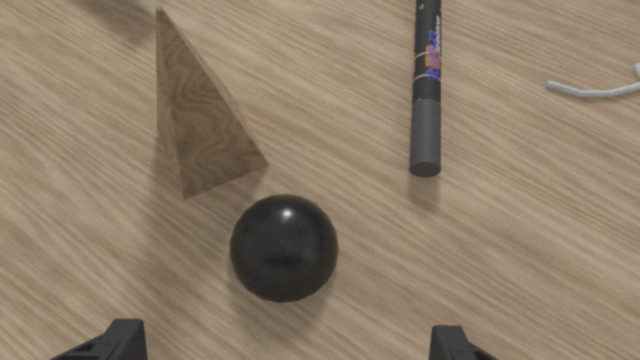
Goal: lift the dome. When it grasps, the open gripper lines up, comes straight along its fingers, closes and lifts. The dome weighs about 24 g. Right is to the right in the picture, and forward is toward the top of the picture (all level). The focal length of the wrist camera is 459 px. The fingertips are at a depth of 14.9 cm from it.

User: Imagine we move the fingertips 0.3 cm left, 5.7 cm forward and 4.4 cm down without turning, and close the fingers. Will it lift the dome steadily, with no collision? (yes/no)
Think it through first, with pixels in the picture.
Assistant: Open fingertips: (193, 229) and (389, 233)
Their height above the table: 1.5 cm
Way in: clear.
The fingers overlap it by 1.8 cm from their tips.
Width at the pads: 4.8 cm
Once gripped, the pads press on it about 25° from head-on.
Weight: about 24 g
Center of mass: (283, 240)
The pads can hold that.
Answer: yes
